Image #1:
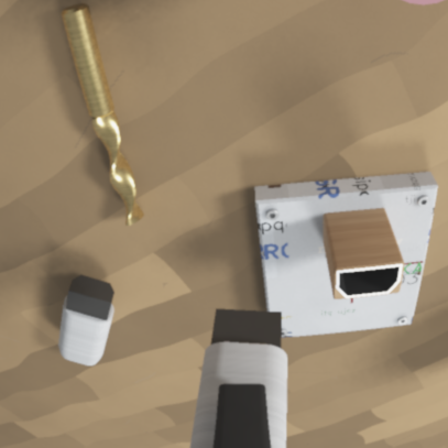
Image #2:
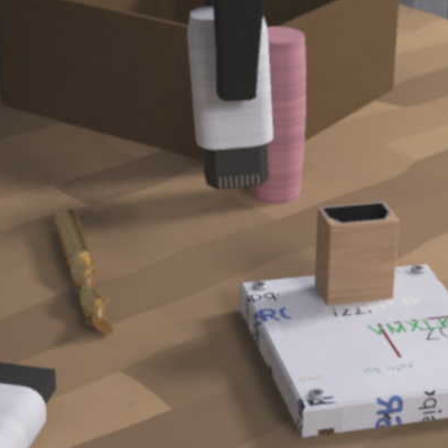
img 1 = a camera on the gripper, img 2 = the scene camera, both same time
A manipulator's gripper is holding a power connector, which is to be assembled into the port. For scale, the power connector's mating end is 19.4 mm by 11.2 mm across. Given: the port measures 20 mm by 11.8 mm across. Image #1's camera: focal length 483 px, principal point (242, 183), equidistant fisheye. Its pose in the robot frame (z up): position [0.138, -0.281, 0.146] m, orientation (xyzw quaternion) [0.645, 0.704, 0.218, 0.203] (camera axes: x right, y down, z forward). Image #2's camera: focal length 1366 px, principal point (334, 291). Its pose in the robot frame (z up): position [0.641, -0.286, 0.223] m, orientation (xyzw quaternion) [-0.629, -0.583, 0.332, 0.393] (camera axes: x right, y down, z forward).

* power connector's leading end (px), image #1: (248, 321)
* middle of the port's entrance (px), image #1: (368, 282)
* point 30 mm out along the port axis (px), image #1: (387, 356)
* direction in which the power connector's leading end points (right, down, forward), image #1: [0.07, -0.55, 0.83]
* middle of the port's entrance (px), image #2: (357, 213)
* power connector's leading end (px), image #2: (237, 180)
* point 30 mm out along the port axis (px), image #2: (362, 125)
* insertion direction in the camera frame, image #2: [-0.04, 0.88, 0.47]
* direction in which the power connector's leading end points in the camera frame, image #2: [0.03, 0.89, 0.46]
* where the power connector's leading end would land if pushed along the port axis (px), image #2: (237, 221)
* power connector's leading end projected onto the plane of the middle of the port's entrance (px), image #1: (248, 288)
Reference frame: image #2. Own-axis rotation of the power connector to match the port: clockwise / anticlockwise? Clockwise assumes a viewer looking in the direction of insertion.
anticlockwise
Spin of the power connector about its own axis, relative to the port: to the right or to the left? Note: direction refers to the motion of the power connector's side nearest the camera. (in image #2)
left
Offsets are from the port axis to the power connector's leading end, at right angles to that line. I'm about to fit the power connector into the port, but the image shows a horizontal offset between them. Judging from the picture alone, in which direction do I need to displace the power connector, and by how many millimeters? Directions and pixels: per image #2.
Right, 38.2 mm.
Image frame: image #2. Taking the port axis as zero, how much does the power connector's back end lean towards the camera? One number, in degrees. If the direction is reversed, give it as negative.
0
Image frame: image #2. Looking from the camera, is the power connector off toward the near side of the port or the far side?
Near side
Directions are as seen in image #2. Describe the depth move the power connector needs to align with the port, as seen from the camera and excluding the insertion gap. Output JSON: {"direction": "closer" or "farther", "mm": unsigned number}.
{"direction": "farther", "mm": 9.0}
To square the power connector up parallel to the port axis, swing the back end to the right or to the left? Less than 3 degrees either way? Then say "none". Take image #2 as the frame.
right
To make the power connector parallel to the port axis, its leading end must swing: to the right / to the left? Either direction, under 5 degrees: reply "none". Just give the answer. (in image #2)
none
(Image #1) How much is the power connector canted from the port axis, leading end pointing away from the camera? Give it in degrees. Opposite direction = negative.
2
